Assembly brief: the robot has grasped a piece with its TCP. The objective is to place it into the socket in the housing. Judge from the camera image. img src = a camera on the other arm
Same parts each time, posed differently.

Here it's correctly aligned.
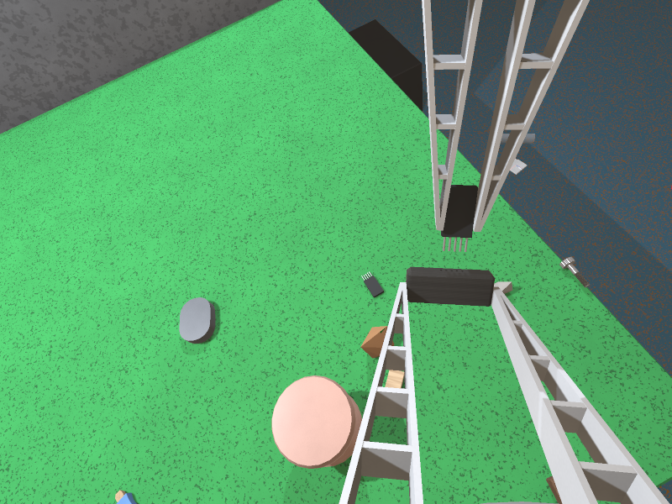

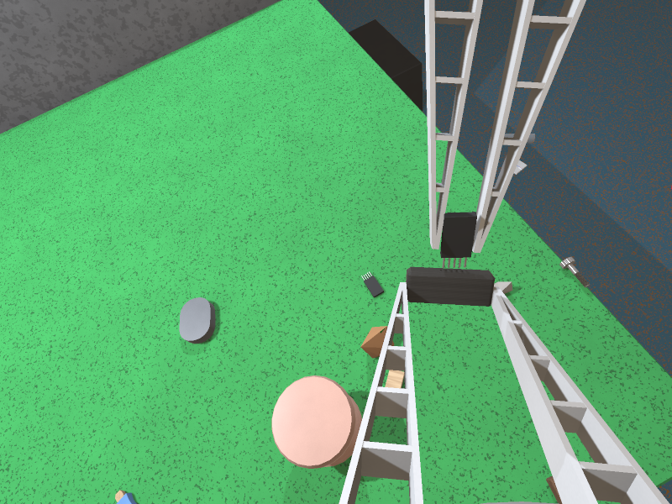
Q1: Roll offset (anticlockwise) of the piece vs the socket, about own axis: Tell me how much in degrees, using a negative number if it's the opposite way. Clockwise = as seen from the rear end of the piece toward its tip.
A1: 0.6
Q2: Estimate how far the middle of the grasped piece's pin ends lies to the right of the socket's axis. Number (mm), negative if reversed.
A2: 0.6
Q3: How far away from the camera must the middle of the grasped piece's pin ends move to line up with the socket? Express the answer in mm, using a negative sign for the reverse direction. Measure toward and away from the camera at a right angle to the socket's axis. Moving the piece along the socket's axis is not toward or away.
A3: -1.3
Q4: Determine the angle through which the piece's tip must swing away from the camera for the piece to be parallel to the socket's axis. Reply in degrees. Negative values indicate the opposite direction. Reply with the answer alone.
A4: -21.1
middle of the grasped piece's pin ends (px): (454, 267)
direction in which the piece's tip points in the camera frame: [0.10, 0.76, 0.64]

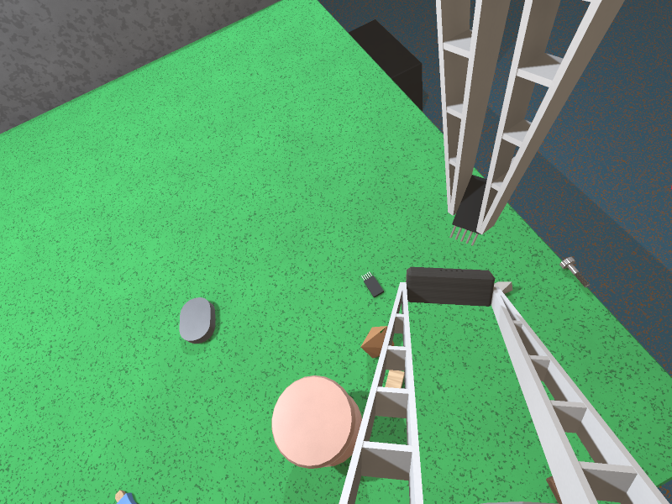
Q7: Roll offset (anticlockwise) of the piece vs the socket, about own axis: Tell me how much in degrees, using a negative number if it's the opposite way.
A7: -14.8
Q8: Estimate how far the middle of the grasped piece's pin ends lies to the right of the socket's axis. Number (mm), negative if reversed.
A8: 2.6
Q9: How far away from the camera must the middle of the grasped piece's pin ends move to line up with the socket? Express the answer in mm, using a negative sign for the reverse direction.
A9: 3.6
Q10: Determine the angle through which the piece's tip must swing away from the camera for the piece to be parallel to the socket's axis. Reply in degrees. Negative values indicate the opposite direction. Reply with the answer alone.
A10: -15.5
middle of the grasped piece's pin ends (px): (461, 241)
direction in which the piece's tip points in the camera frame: [-0.15, 0.77, 0.62]

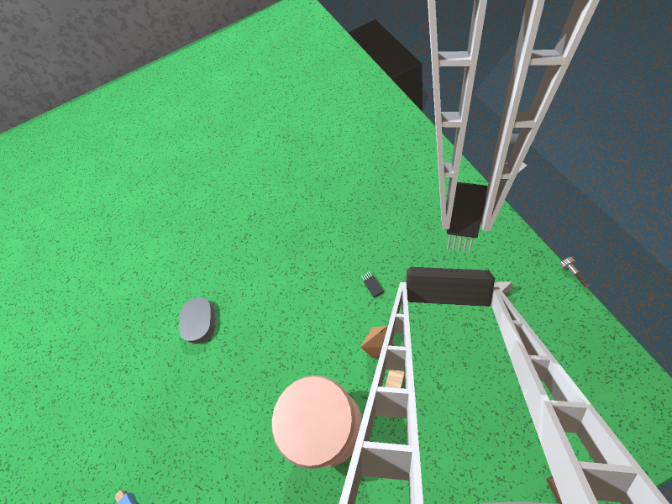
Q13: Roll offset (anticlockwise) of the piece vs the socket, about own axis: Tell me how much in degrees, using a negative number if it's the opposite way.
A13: -2.2
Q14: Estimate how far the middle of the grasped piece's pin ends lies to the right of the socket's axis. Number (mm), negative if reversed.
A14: 1.8
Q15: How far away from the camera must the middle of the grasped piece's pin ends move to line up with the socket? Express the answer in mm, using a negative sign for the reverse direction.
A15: 1.2
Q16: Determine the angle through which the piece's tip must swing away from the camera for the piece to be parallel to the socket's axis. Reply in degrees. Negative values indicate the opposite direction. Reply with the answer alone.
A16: 2.9
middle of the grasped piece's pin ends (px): (458, 250)
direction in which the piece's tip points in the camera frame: [-0.10, 0.94, 0.32]

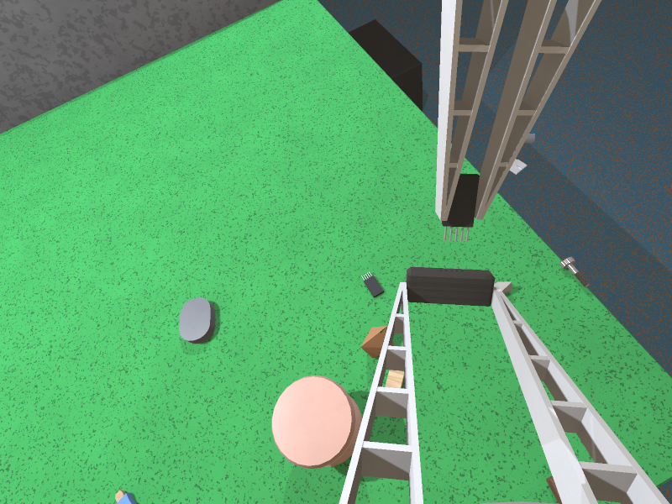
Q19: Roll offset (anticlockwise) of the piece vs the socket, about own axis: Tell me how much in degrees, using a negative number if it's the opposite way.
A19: 0.0
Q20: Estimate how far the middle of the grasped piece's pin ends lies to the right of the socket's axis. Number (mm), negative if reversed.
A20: 0.0
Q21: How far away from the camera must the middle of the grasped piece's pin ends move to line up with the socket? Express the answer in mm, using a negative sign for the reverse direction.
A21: -0.1
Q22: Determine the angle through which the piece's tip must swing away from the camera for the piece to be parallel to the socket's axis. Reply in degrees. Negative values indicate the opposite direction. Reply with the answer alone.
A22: 0.0
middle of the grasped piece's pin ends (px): (455, 240)
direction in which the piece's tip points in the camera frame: [0.00, 0.94, 0.34]

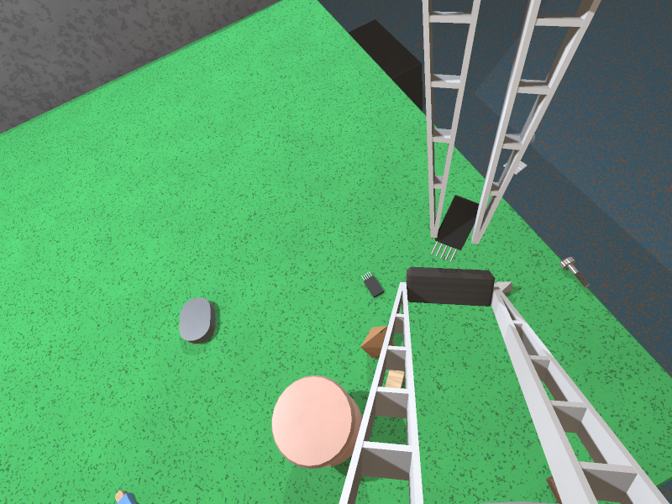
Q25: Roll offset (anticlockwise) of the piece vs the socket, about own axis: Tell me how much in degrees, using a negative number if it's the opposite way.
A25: -1.0
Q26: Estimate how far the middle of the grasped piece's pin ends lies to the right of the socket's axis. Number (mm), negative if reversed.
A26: -5.9
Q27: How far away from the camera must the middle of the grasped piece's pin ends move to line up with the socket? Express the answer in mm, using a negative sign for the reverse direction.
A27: -7.2
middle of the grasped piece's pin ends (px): (441, 257)
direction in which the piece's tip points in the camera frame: [-0.33, 0.88, 0.34]

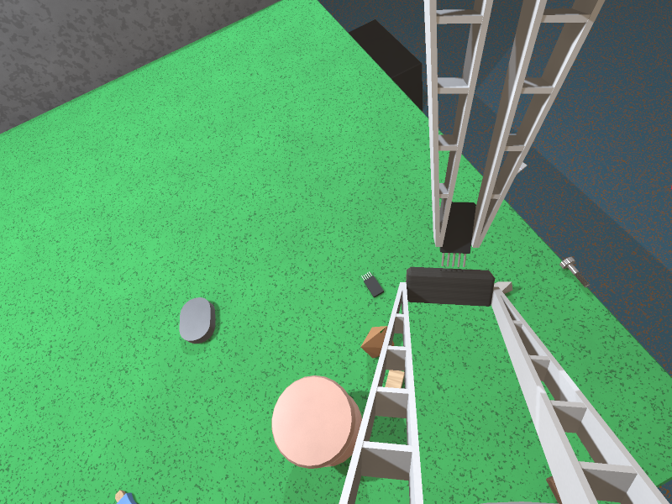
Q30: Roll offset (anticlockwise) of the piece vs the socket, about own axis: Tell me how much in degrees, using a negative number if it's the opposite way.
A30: 0.0
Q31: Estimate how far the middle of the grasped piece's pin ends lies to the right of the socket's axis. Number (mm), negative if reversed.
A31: 0.1
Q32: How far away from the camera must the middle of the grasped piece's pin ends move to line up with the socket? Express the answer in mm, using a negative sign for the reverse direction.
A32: 0.0
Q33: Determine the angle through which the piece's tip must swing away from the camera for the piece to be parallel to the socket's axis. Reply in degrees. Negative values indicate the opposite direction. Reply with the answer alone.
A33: 0.0
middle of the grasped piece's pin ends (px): (453, 266)
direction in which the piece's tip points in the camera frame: [0.00, 0.94, 0.34]

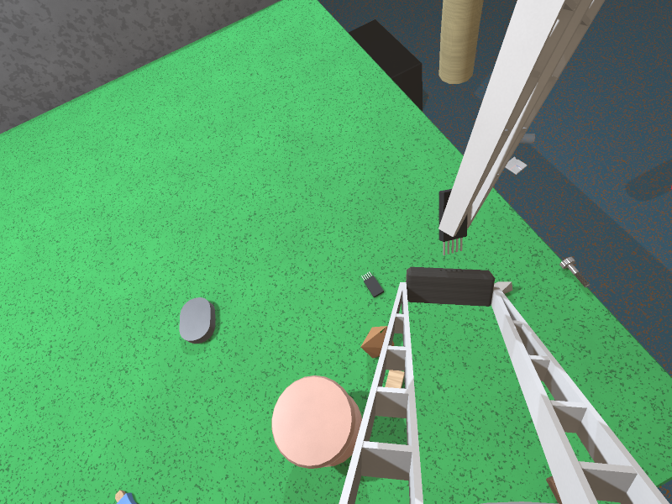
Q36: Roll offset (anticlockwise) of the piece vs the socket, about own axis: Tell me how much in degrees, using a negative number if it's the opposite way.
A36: 29.2
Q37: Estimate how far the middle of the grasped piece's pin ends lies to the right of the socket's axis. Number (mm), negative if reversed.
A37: -0.8
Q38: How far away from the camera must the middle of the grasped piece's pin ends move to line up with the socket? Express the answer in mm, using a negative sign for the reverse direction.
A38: -3.7
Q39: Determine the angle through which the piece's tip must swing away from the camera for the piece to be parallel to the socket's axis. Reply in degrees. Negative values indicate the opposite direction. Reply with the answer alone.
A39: -1.8
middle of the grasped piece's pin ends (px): (452, 252)
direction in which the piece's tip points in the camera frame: [0.08, 0.94, 0.34]
